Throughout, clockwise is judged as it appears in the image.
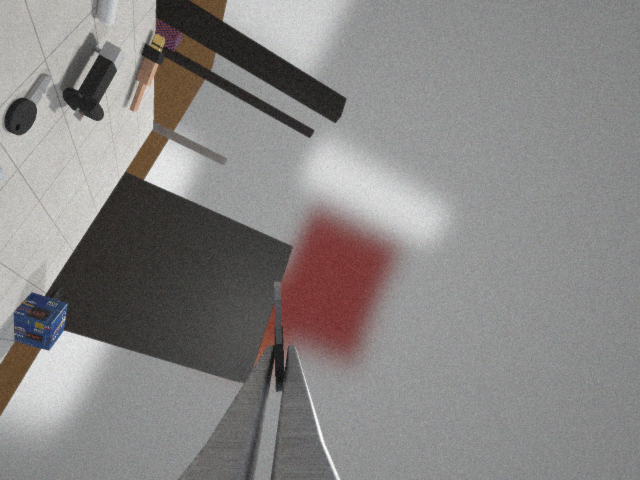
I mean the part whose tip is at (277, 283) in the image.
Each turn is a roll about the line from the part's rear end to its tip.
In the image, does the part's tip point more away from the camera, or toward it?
Toward
